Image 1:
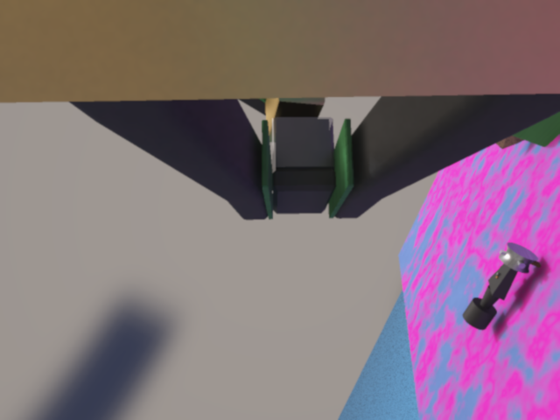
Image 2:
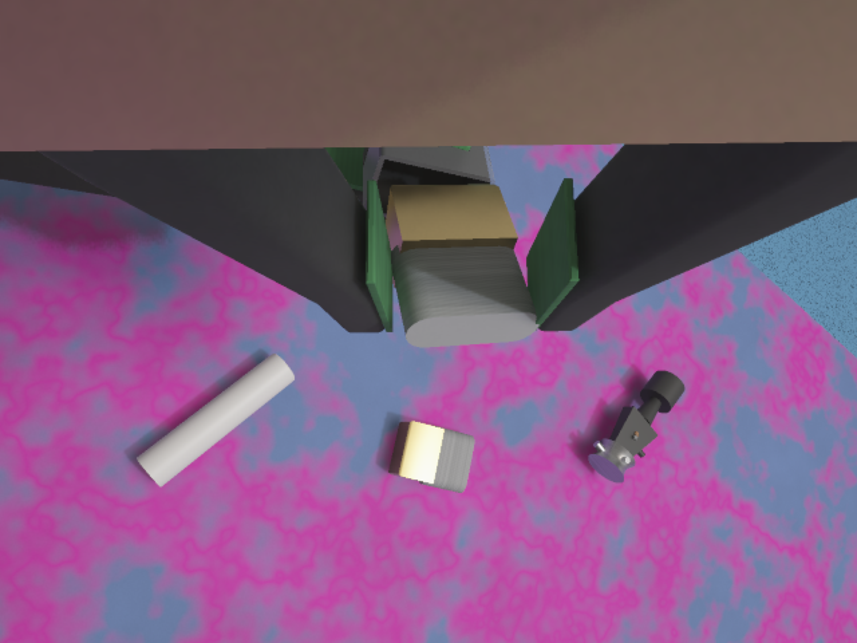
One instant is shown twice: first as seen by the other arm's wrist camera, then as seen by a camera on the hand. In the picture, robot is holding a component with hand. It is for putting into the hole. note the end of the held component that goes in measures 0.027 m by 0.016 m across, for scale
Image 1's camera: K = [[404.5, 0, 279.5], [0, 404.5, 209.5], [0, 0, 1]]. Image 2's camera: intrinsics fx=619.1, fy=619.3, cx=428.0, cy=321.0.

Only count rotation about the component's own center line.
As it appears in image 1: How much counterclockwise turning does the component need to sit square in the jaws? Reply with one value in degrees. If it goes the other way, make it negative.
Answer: -10

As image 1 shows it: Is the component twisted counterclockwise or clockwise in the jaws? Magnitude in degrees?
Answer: counterclockwise, 10 degrees
